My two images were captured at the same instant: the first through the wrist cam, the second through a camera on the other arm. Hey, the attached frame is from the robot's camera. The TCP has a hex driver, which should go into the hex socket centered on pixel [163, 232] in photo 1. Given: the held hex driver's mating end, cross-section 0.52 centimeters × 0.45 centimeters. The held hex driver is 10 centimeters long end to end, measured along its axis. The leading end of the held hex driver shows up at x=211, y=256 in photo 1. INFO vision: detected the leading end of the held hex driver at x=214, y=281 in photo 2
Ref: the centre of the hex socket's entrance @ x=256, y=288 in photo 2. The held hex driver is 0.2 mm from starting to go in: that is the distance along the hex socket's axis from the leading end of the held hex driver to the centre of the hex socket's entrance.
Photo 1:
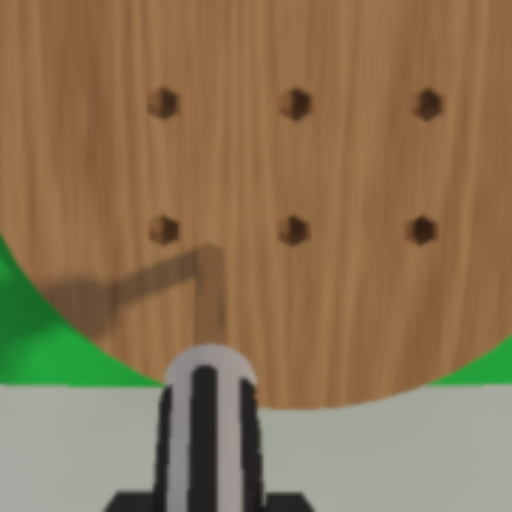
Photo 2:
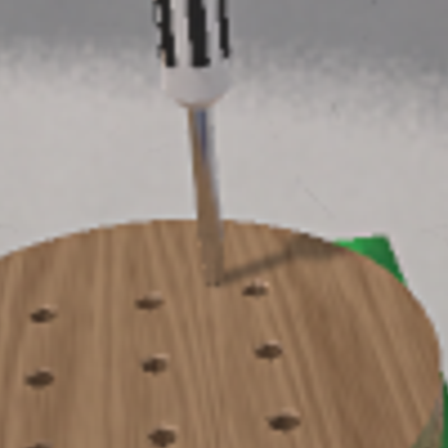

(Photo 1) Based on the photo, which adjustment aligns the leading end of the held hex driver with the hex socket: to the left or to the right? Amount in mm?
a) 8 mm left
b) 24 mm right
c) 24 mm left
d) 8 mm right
a

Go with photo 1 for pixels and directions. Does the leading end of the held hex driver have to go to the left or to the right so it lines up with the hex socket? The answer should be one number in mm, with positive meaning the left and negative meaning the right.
8

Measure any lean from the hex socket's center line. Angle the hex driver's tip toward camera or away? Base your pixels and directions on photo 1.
away

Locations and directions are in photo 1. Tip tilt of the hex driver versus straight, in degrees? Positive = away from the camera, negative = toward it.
-2°

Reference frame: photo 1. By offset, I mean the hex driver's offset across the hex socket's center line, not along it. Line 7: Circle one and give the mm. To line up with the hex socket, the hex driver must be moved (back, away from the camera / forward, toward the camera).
Forward, toward the camera, 4 mm

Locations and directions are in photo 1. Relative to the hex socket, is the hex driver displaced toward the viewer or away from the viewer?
Away from the viewer
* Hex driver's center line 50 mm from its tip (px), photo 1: x=210, y=411
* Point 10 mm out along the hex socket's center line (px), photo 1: x=161, y=255
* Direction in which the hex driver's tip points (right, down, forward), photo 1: [-0.01, -0.30, 0.95]
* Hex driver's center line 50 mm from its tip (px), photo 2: x=194, y=53
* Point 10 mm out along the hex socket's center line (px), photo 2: x=252, y=245
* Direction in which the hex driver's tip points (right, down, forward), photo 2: [0.08, 0.94, 0.34]
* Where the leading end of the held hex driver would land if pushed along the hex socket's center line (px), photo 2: x=215, y=282
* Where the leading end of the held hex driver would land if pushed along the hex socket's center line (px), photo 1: x=211, y=255
